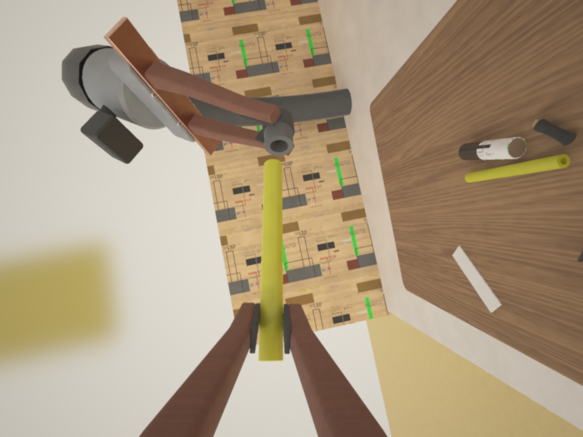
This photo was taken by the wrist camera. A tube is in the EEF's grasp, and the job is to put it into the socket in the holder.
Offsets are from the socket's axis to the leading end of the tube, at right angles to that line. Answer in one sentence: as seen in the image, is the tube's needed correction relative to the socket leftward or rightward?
Its needed correction is rightward.

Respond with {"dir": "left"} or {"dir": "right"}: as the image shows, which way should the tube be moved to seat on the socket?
{"dir": "right"}

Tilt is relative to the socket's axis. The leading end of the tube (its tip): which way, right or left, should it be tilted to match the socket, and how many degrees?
Left, 2°

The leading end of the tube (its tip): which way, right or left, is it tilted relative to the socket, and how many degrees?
Right, 2°

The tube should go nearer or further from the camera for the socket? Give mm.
Further, 2 mm.

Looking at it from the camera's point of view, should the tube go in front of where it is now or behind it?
behind

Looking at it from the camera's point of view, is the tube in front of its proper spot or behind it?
front
